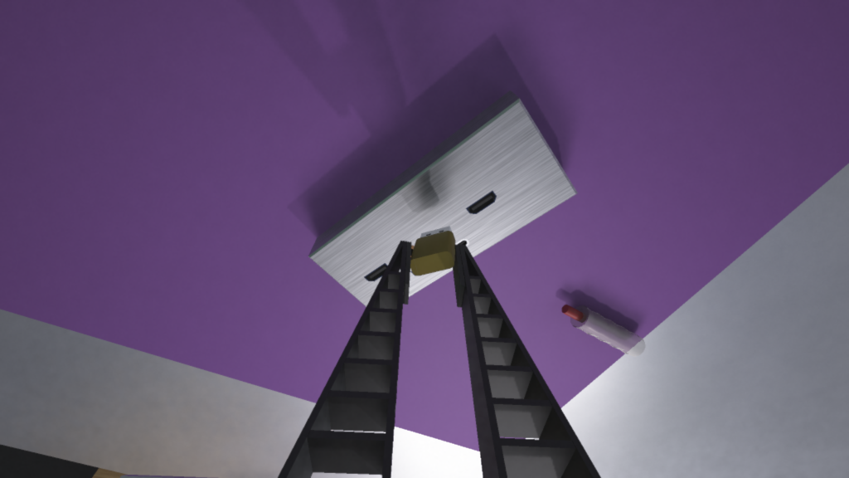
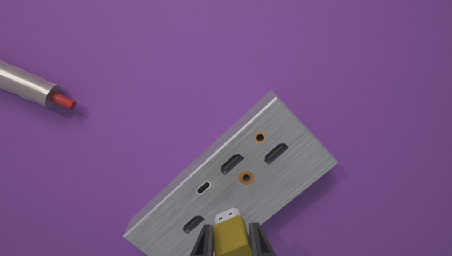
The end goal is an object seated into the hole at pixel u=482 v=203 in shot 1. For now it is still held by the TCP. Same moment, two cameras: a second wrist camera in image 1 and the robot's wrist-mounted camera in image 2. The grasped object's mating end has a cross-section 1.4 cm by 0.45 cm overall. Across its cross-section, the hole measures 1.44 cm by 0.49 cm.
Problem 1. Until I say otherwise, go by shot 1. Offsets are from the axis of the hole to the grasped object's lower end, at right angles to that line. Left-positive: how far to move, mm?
-23.3 mm
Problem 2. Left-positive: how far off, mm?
23.3 mm
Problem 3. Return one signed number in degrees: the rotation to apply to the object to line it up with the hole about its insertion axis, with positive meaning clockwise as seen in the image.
-19.5
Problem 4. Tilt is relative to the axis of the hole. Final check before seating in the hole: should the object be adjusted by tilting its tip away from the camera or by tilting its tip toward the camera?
It should be adjusted by tilting its tip 8.1° toward the camera.
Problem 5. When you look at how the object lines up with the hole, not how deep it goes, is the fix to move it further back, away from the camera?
No
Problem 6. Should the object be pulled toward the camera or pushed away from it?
pulled
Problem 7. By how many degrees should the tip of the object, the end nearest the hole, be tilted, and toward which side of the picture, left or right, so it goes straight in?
4.6° to the left
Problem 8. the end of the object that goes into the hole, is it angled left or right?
right
